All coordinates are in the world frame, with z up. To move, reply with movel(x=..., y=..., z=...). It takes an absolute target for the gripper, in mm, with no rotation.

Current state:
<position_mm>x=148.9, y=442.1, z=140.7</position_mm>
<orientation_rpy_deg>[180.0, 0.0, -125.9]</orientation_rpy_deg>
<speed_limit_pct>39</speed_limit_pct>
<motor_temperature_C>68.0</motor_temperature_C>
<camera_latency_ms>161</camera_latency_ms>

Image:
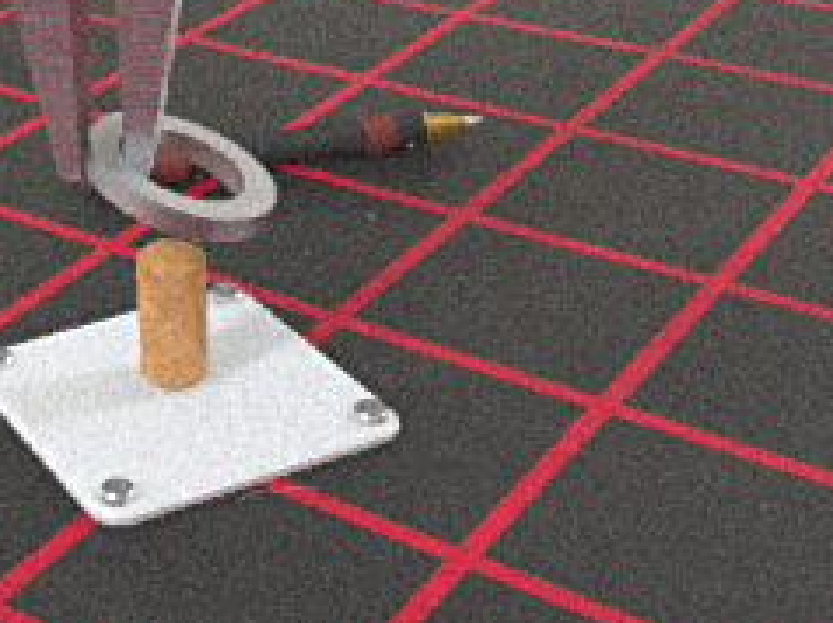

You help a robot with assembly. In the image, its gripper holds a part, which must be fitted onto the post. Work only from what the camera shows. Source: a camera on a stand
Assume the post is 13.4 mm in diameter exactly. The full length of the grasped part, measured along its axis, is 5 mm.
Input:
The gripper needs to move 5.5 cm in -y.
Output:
movel(x=148.9, y=387.1, z=140.7)
